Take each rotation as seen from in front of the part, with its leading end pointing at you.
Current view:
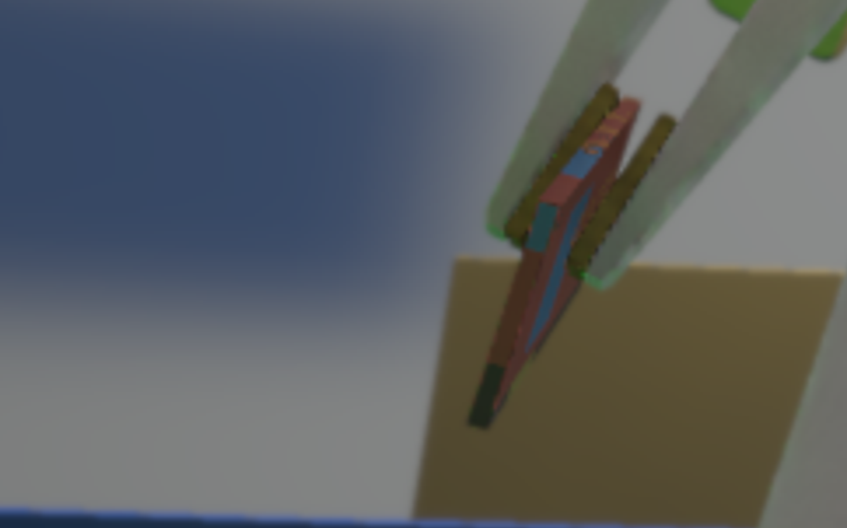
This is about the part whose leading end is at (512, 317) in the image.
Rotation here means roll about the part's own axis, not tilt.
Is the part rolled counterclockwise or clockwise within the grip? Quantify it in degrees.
counterclockwise, 8.2°
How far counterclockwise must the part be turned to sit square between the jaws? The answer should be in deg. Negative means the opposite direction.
-8.2
